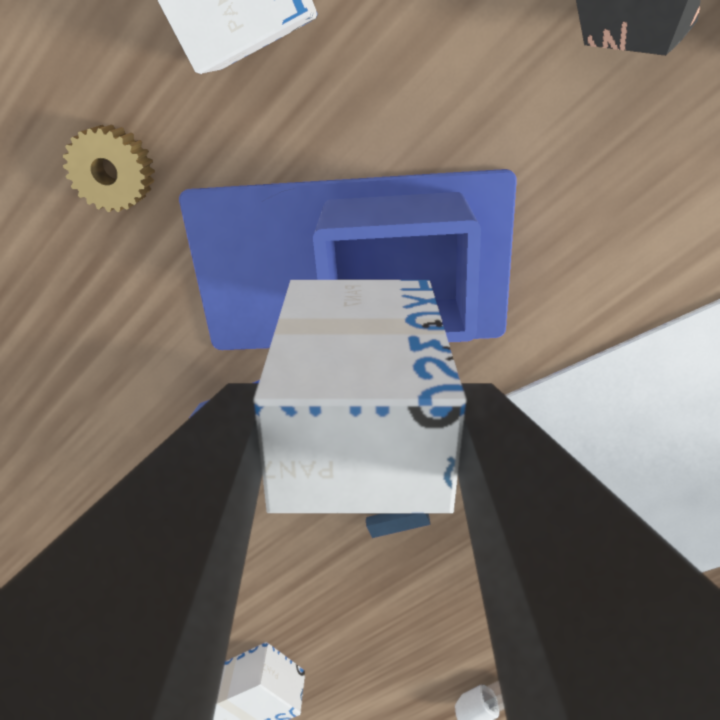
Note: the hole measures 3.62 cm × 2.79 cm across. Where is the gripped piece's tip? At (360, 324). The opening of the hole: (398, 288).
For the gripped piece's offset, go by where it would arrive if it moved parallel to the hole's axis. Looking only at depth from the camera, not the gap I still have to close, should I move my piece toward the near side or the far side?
Toward the far side.
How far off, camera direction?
1 mm too close to the camera.
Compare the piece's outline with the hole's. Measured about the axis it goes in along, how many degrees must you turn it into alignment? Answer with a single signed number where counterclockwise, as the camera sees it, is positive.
+3.8 degrees
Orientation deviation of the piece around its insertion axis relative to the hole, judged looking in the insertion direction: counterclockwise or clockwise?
clockwise
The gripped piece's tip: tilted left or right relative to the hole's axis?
Left
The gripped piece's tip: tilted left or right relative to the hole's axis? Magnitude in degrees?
1.8° left
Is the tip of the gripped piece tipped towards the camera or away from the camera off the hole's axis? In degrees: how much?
1.1° away
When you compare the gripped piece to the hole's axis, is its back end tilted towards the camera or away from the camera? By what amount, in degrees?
1.1° towards
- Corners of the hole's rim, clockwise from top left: (325, 241), (468, 232), (465, 331), (335, 337)
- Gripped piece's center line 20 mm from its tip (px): (360, 367)
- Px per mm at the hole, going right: 3.8
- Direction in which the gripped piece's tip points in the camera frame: [0.00, -0.48, 0.88]
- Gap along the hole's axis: 24 mm
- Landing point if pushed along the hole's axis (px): (362, 284)
